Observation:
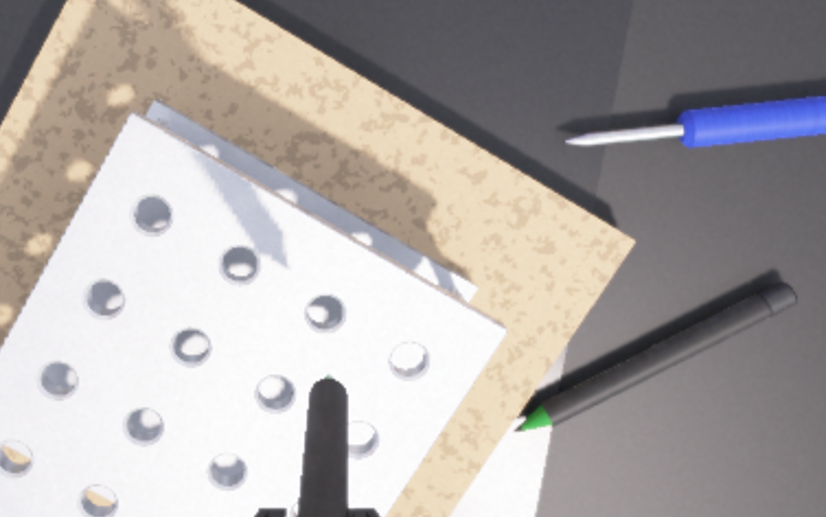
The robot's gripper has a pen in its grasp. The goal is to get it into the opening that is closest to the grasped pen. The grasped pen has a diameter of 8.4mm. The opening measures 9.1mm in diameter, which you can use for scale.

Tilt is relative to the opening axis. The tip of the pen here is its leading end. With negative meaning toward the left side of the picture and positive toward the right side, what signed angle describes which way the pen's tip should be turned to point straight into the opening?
-3.4°
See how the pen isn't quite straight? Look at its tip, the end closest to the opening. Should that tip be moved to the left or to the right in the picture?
Left
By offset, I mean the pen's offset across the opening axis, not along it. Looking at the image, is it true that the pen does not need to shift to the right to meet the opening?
No
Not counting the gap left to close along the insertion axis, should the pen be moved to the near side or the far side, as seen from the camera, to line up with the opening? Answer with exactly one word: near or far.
near
